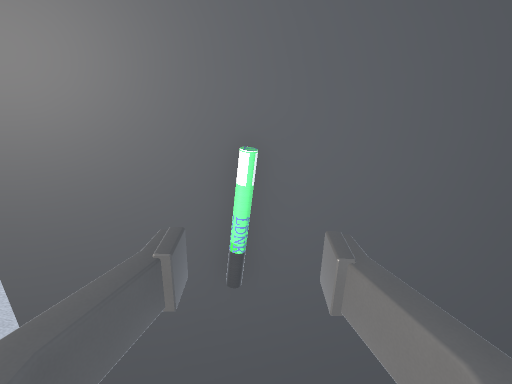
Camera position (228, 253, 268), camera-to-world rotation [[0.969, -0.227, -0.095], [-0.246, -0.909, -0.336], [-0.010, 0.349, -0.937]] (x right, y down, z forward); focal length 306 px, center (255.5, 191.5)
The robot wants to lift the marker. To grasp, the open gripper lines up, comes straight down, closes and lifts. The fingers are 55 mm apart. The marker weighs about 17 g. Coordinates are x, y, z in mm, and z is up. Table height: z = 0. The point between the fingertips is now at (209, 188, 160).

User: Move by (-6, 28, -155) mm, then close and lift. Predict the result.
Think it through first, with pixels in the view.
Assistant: Open fingertips: (210, 129) and (274, 130)
Their height above the table: 6 mm
Way in: clear.
Between the pads: nothing. They close 4 mm to the side of it.
Answer: The fingers miss it, and close on air.

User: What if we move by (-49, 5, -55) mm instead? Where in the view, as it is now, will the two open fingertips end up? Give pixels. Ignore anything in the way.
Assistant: (125, 213) and (219, 215)

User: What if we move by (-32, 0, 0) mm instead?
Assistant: (113, 269) and (245, 272)

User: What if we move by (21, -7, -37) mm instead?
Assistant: (244, 217) and (350, 220)

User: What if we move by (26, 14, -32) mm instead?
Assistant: (242, 181) and (356, 184)

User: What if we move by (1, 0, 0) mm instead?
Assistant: (188, 252) and (323, 256)

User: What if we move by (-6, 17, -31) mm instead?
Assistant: (178, 191) and (292, 194)

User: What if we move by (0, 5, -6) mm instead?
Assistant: (186, 234) and (317, 238)

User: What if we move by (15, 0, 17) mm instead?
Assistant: (217, 269) and (374, 273)
